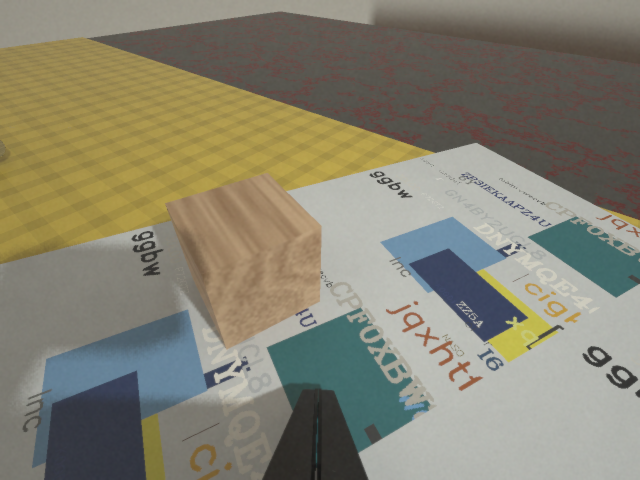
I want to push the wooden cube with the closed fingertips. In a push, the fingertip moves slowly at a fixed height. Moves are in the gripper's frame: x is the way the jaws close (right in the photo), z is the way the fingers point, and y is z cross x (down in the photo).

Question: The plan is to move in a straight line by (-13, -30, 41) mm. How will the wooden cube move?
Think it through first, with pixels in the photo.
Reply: The push goes from (318, 394) to (292, 279).
In the photo, it goes mostly up.
The center of mass is at (248, 256). Projected to the push's height, it's at (253, 282).
The push's line passes right of the center of mass.
Pushing up, right of the center of mass, turns it counterclockwise.
Answer: It slides, and turns counterclockwise by about 25° (seen from above).
